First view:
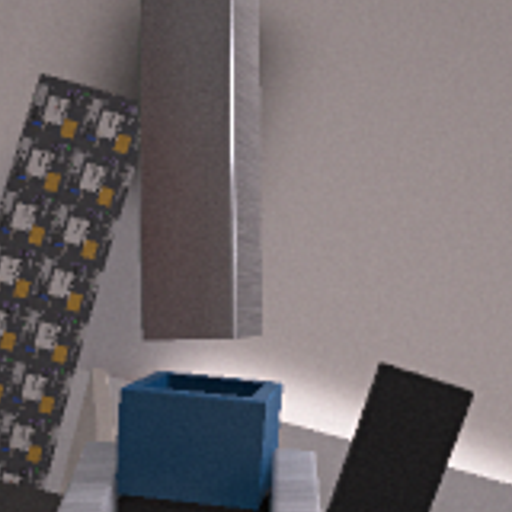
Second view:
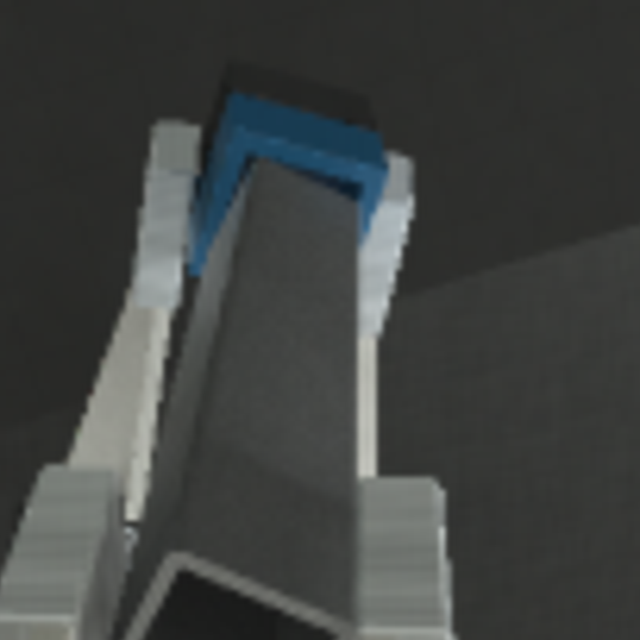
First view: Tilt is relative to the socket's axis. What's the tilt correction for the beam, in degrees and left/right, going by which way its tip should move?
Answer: 6° left
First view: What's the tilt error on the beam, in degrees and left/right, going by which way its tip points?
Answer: 6° right
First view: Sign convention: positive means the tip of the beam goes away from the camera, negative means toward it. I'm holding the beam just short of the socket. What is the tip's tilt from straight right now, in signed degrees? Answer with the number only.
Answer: -3
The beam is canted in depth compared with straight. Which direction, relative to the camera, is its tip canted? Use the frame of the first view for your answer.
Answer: Toward the camera
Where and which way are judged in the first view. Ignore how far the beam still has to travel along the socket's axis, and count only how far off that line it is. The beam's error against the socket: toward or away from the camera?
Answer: Away
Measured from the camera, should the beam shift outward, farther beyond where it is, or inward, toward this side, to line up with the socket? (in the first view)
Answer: Inward
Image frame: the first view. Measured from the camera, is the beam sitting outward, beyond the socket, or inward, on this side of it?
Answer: Outward
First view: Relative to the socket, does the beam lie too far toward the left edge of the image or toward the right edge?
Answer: It lies too far toward the left edge.
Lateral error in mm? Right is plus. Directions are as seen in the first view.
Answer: -1.3 mm
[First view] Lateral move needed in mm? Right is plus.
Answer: 1.3 mm
